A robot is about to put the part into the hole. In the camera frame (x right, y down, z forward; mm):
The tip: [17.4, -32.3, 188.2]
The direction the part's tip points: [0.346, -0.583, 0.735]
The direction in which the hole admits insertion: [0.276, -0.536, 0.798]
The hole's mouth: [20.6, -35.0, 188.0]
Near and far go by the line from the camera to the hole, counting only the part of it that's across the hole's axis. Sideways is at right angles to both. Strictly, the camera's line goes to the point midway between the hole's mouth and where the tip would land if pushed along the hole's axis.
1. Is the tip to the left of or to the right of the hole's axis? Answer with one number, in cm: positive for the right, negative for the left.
-0.16

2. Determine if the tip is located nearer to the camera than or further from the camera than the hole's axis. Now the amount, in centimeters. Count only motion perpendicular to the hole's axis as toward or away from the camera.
further, 0.32 cm

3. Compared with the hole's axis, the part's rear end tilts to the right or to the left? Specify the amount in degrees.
left, 2°

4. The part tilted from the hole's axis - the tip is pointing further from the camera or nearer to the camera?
nearer
